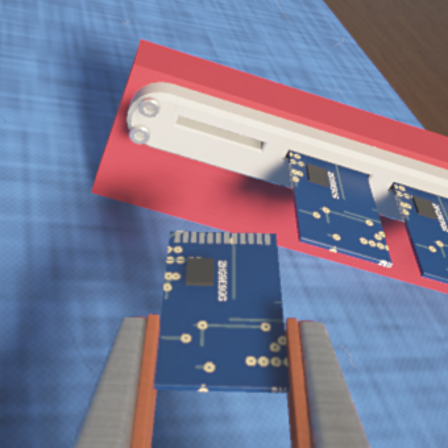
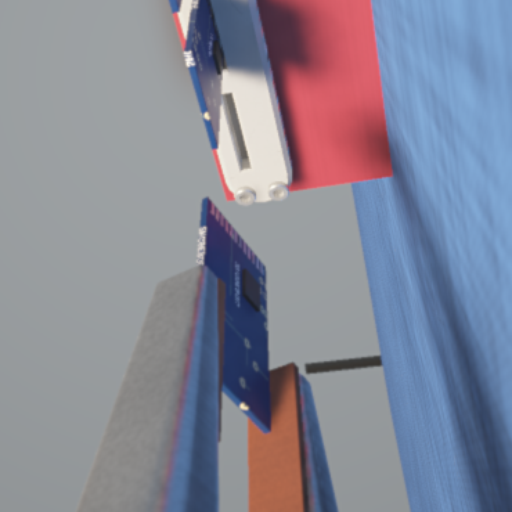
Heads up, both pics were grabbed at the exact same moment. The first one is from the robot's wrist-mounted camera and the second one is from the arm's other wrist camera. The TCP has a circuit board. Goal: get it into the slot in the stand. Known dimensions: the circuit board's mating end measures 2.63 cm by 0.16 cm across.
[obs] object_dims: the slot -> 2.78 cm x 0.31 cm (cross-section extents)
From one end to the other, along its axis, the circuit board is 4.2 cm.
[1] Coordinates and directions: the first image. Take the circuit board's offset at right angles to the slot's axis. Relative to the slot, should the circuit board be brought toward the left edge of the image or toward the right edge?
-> It should be brought toward the left edge.
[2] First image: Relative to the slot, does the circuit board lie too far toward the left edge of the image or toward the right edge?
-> It lies too far toward the right edge.
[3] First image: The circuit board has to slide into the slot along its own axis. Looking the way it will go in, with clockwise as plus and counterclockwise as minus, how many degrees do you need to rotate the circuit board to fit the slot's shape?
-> +20°
